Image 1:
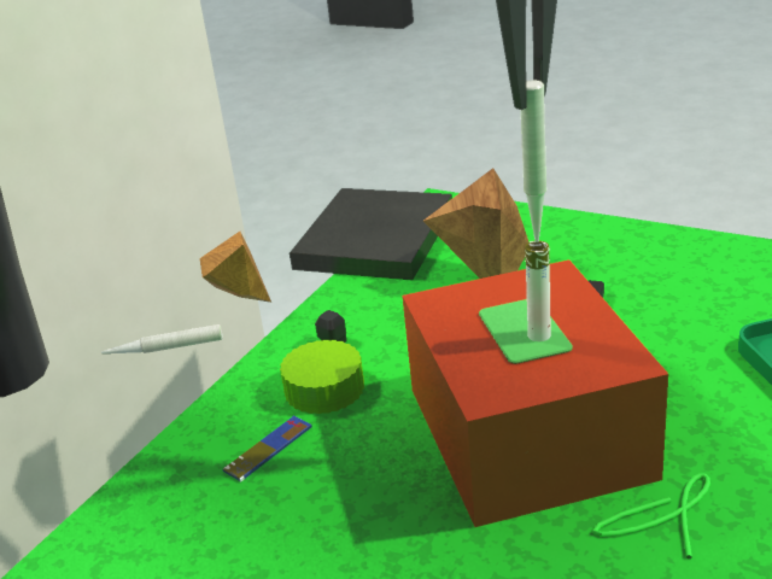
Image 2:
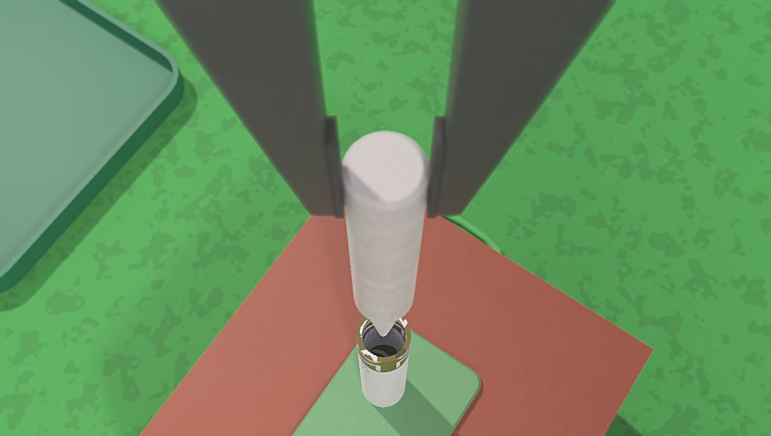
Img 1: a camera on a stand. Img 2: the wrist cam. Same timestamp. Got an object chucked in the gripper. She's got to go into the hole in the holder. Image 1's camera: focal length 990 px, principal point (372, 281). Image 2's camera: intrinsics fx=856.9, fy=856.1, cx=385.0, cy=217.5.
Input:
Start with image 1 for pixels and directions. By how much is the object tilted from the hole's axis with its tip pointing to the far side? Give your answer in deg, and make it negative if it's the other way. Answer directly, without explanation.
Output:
0
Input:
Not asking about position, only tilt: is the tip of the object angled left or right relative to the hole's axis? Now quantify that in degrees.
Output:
1 deg right
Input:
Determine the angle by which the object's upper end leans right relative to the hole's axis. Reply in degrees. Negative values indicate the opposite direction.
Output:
-1
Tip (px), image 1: (537, 241)
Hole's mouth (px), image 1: (537, 246)
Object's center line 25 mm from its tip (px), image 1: (535, 202)
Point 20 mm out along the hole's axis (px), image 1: (536, 215)
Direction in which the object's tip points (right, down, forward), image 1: [0.11, 0.86, 0.50]
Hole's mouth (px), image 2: (383, 335)
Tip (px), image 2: (383, 332)
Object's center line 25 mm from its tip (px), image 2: (383, 304)
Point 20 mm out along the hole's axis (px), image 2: (383, 313)
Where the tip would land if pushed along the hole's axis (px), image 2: (383, 335)
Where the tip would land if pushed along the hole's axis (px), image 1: (537, 246)
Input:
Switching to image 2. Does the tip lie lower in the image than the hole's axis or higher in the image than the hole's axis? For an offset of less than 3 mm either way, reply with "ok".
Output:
ok
